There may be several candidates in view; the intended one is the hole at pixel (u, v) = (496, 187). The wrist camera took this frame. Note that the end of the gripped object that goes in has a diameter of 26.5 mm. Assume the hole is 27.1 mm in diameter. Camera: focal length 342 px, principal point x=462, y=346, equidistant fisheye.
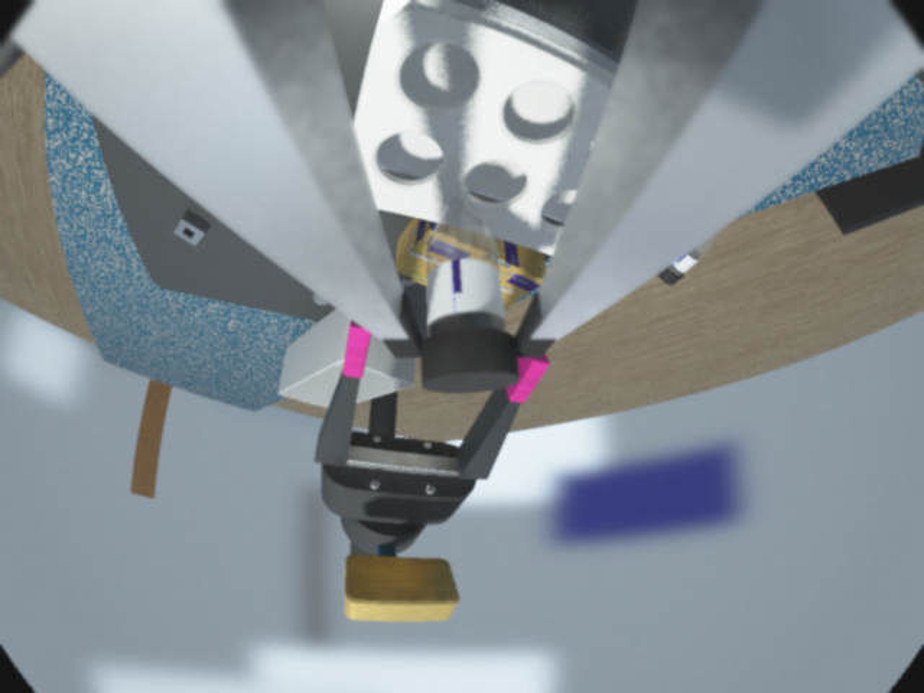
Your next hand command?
Tilt the gripped object's rear end 3° left and 7° to the near side, pivoting on its tip. Move the gripped object 16.4 mm right and 2.7 mm to the near side. Then push it straight in.
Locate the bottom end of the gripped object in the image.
x=457, y=202
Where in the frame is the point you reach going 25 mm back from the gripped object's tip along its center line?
x=461, y=250
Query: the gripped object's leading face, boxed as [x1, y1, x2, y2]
[449, 196, 465, 207]
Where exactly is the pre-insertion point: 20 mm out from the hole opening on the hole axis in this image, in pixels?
x=499, y=219
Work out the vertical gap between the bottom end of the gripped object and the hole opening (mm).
5.6
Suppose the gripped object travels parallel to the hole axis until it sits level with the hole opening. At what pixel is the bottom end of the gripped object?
x=457, y=193
